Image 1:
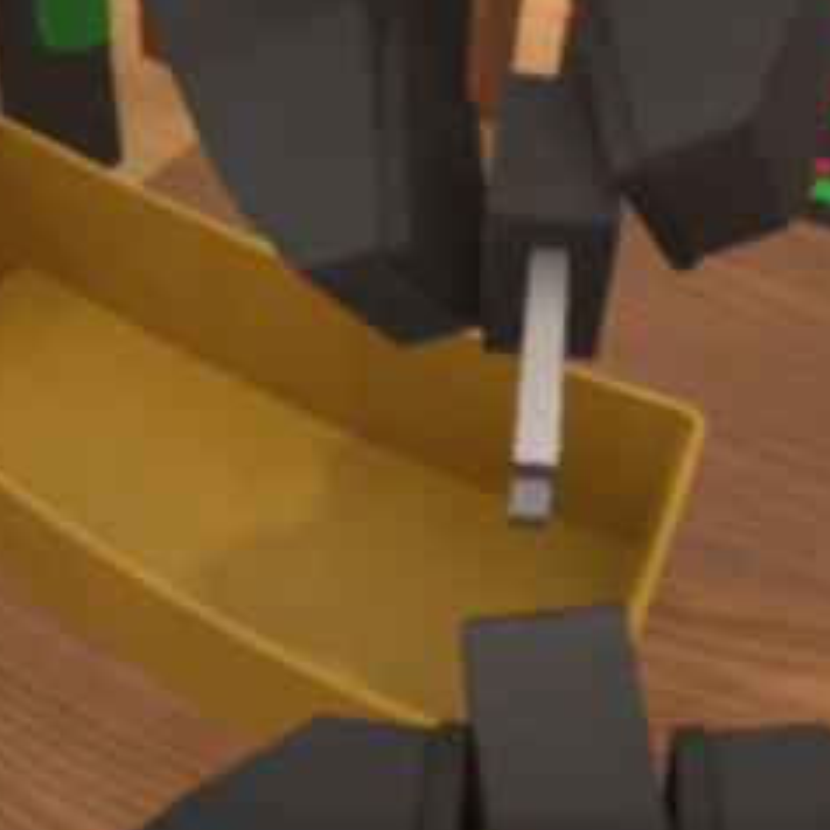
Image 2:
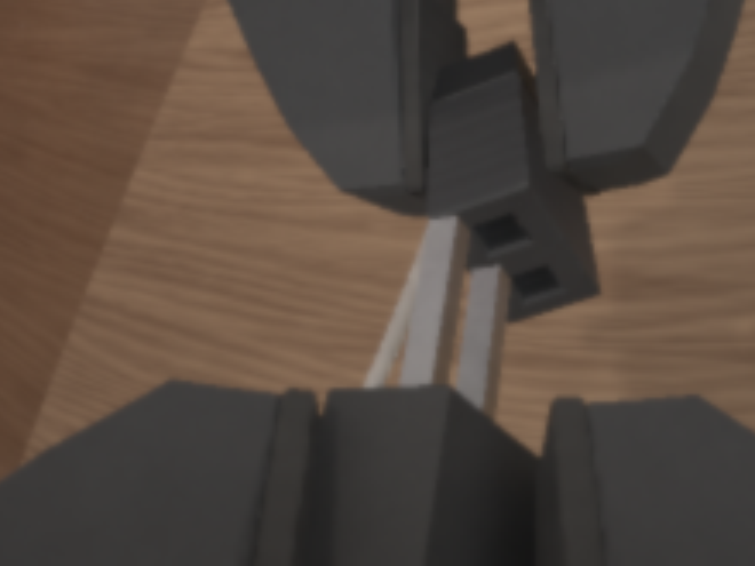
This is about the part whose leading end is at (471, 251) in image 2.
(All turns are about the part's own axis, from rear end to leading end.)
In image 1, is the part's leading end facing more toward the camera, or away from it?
Toward

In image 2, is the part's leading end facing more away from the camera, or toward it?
Away

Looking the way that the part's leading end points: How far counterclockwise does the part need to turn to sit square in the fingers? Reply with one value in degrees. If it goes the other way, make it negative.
-27
